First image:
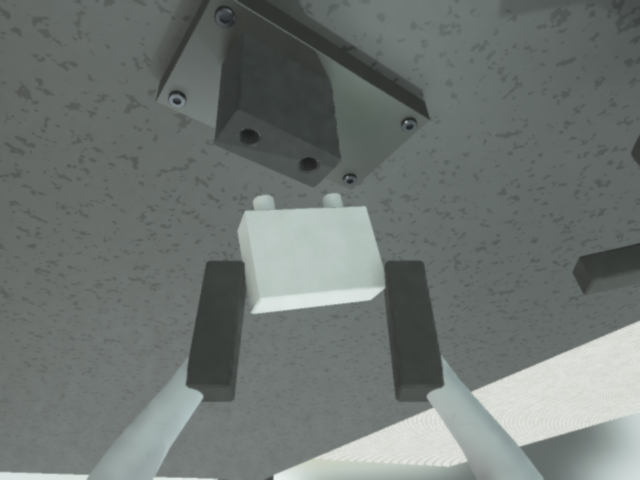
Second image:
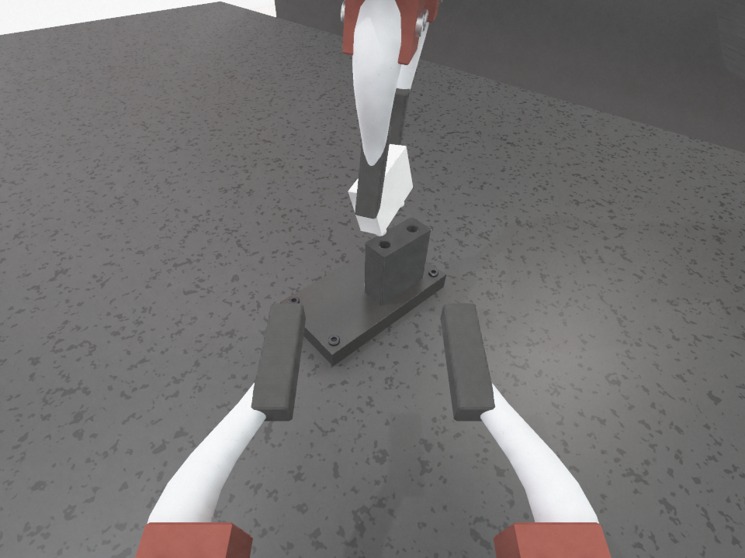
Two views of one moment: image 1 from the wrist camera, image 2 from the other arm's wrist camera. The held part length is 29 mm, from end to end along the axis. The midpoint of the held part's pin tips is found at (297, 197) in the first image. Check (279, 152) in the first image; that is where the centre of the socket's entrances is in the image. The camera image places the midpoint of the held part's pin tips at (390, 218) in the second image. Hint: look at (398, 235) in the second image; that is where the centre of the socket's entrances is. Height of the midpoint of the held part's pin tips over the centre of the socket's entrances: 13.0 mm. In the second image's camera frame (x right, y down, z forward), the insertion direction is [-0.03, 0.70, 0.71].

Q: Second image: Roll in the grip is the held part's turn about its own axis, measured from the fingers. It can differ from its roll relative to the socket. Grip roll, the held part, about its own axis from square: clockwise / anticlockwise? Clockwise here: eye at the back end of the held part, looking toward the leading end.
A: Clockwise
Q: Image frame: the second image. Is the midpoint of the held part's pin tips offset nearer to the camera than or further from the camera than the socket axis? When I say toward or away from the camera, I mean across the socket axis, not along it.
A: Nearer
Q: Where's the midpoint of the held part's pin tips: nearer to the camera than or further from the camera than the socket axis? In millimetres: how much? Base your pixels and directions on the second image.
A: Nearer, 3.9 mm
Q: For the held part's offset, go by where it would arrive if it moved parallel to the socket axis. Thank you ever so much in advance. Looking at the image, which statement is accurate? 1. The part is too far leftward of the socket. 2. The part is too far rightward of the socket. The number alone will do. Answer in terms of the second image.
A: 1
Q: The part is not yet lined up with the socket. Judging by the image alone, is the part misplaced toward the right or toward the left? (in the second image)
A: Toward the left
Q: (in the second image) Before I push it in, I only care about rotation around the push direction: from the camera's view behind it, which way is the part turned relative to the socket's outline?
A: Counterclockwise
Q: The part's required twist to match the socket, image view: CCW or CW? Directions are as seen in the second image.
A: CW
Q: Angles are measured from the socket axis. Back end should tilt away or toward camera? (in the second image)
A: away
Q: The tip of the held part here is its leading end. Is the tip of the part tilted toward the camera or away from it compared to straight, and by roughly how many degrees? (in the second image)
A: Away from the camera, 7°
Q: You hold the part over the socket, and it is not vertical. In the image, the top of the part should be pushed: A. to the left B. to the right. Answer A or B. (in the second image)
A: B
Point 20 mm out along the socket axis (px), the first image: (280, 207)
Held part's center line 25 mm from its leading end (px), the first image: (316, 283)
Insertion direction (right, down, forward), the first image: [-0.06, -0.81, 0.58]
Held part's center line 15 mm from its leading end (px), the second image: (384, 194)
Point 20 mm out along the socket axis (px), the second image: (402, 202)
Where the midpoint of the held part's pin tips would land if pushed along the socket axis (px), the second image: (388, 240)
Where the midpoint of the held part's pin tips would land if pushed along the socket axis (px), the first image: (296, 163)
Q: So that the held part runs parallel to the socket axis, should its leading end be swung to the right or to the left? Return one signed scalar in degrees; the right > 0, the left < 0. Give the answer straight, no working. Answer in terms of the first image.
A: 9
